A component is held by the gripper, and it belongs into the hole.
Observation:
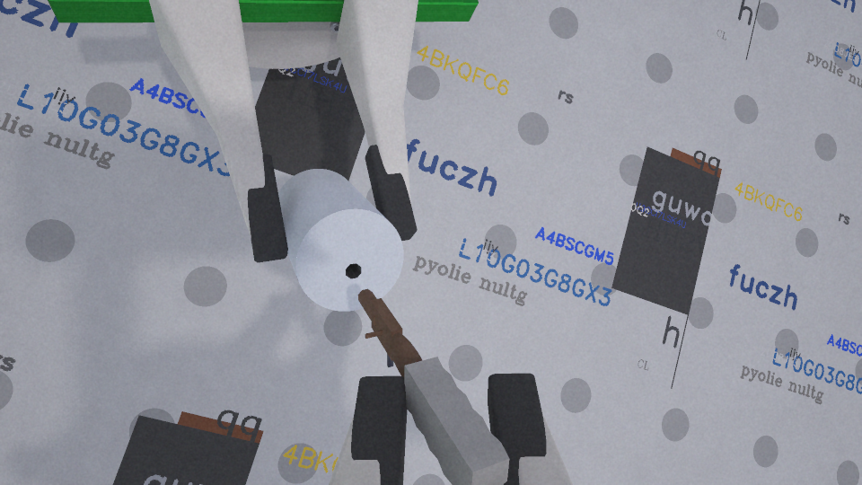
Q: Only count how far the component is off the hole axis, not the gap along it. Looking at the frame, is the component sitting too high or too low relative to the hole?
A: Too low
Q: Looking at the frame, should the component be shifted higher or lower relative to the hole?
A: Higher
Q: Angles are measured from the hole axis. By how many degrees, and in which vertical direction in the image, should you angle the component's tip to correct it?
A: 4.3° down
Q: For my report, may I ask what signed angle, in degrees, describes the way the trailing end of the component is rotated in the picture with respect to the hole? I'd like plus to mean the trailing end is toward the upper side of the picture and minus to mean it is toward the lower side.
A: -4.3°
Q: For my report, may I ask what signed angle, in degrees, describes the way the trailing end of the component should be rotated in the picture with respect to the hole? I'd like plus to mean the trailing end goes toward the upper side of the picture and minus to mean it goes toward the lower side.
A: +4.3°
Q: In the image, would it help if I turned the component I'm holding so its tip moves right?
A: Yes
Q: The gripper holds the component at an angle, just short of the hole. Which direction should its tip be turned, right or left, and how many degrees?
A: Right, 2.6 degrees
